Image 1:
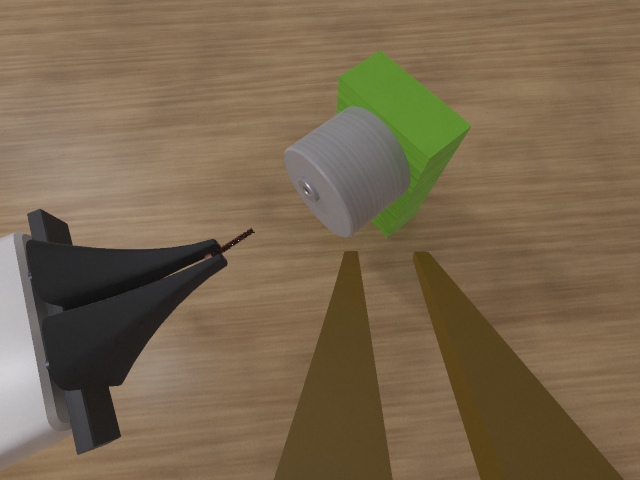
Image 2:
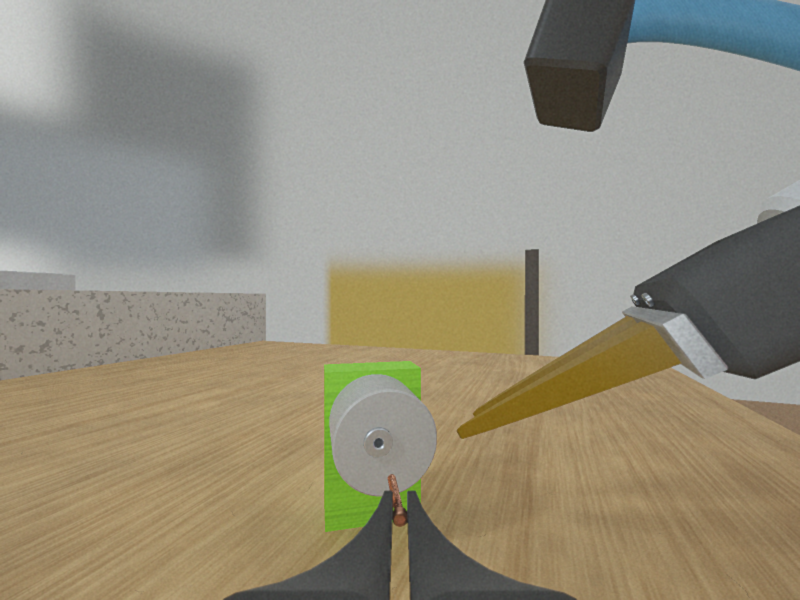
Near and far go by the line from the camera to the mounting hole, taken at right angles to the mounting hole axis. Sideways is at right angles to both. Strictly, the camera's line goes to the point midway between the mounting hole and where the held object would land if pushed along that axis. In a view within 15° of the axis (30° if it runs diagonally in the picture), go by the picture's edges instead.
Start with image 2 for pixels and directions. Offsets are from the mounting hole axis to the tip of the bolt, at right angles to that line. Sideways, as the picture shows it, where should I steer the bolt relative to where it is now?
Further right
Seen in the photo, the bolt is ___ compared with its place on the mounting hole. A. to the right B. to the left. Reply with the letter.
B
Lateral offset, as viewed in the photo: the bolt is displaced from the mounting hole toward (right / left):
Left
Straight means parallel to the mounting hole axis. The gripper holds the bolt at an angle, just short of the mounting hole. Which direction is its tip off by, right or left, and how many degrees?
Right, 6 degrees
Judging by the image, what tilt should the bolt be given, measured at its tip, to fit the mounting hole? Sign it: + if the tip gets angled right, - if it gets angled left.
-6°
